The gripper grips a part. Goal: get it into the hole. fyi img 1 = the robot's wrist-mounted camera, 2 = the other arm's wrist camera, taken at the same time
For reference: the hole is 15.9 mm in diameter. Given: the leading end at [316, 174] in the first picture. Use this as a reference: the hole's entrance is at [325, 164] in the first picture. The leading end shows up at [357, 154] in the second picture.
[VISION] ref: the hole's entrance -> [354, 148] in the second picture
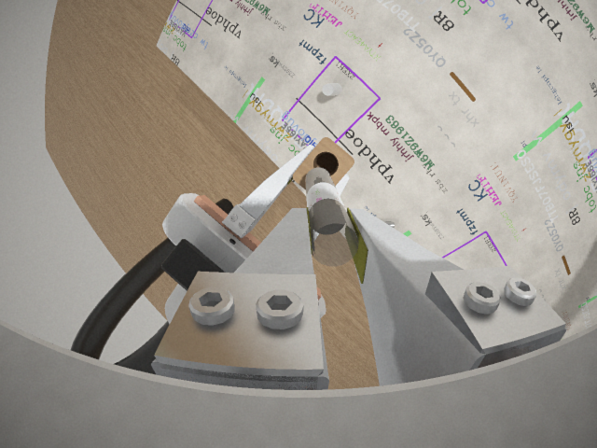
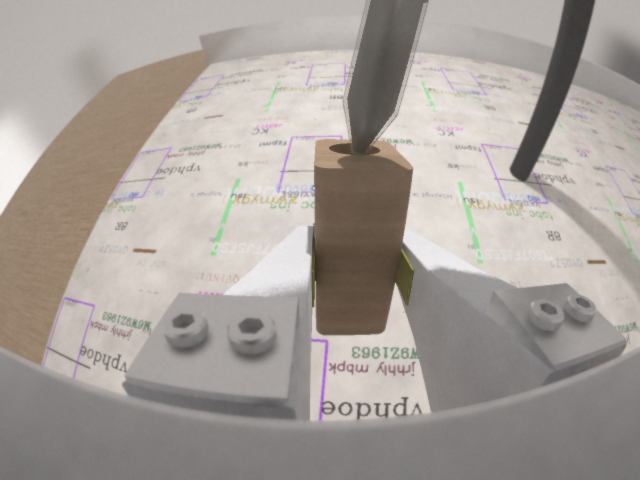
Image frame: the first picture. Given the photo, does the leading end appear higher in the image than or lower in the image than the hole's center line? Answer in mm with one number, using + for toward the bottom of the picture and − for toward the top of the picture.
6.7
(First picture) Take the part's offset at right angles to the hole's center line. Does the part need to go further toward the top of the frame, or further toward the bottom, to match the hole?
Further toward the top
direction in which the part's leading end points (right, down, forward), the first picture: [0.00, -0.40, 0.91]
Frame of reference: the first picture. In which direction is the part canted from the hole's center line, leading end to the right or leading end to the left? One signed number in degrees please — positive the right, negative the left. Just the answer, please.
-6
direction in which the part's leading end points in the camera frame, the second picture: [-0.20, 0.80, 0.56]
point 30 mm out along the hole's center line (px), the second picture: [357, 51]
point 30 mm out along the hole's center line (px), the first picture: [324, 165]
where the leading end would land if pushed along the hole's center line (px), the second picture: [357, 155]
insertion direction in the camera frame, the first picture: [0.12, -0.24, 0.96]
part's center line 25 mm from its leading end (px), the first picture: [319, 185]
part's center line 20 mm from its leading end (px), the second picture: [375, 85]
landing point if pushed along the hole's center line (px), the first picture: [316, 174]
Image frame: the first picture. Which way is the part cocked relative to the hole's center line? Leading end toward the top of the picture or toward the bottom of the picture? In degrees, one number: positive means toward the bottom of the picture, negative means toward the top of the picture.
-10
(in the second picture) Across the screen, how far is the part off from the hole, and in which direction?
1.0 mm to the right
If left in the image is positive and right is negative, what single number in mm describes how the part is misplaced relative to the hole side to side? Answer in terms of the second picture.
-1.0 mm
